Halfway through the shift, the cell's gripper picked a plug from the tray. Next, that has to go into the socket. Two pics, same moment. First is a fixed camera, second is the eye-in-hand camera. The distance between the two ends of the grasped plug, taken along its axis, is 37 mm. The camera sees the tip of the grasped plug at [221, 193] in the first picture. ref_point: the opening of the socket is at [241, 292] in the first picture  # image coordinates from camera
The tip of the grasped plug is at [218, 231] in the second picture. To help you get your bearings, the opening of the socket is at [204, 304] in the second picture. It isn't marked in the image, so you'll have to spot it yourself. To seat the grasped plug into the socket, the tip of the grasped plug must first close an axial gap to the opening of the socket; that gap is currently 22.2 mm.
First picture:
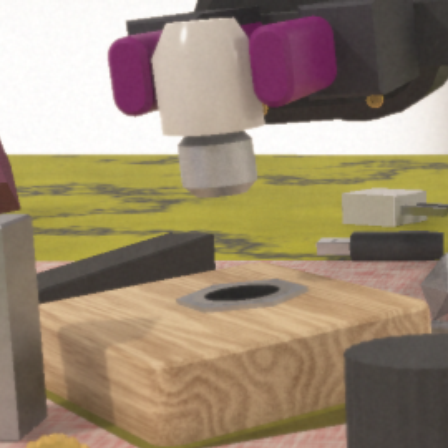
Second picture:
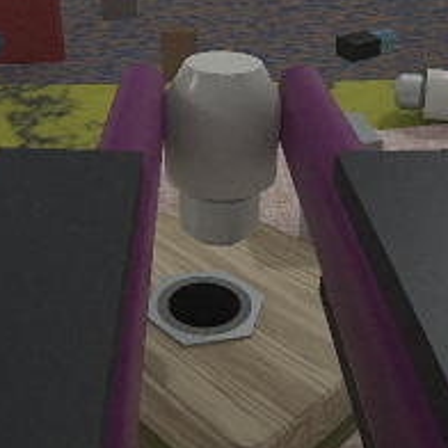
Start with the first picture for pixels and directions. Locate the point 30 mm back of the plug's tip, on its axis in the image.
[204, 55]
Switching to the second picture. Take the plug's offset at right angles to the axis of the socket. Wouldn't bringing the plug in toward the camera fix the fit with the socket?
No
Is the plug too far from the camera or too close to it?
Too close to the camera, by 2.5 mm.
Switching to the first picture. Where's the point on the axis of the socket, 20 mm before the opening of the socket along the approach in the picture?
[231, 204]
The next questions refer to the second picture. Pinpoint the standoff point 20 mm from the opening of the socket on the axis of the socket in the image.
[205, 233]
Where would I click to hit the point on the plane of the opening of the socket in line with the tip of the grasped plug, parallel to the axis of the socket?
[216, 311]
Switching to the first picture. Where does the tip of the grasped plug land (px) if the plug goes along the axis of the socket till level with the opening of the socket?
[233, 291]
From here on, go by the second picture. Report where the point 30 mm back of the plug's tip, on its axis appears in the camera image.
[222, 98]
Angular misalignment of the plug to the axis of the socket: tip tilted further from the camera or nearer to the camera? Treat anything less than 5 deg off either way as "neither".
neither
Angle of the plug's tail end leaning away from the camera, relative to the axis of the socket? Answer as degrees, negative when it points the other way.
0.0
